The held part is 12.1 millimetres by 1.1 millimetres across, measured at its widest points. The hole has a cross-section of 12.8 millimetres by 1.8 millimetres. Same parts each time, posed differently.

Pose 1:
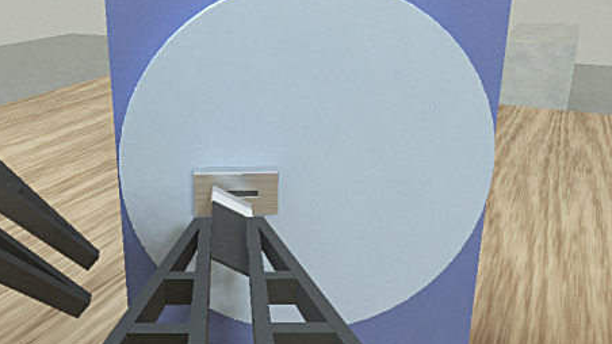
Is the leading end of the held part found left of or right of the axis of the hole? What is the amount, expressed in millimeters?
1.3 mm left
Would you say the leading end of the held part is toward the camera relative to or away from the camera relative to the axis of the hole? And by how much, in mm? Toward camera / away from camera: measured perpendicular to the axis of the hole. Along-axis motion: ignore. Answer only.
0.6 mm toward
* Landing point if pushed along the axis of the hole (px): [231, 192]

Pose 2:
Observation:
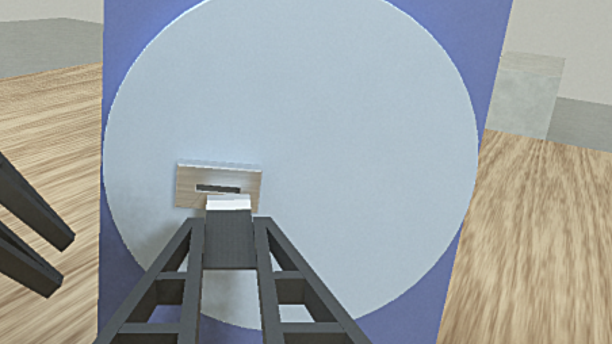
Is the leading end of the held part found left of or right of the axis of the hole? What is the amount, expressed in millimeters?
3.0 mm right
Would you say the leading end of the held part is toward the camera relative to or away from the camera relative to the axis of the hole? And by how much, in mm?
1.1 mm away
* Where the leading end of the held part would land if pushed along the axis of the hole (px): [228, 193]

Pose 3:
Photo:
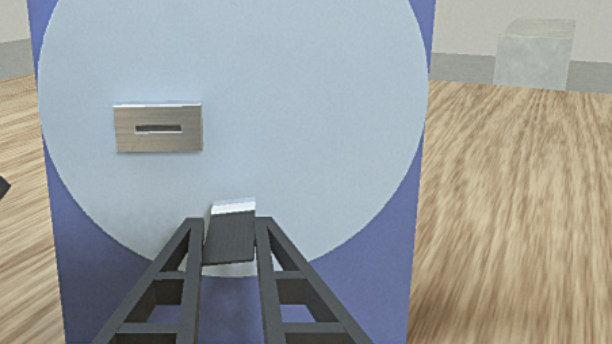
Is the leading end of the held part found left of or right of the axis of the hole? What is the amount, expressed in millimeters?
24.2 mm right
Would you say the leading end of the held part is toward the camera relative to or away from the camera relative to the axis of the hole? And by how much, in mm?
18.5 mm away
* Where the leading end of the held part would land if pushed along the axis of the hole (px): [234, 200]

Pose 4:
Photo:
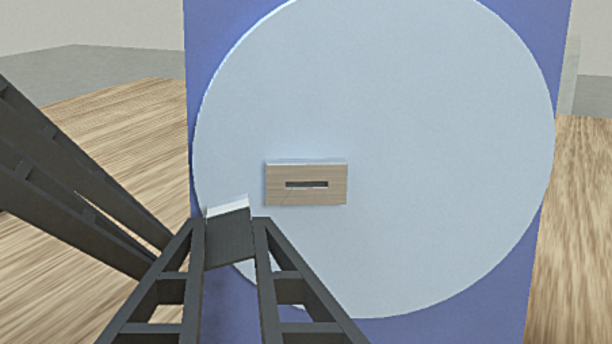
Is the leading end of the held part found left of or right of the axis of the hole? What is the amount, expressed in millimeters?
23.7 mm left
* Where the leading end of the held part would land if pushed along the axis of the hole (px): [227, 187]
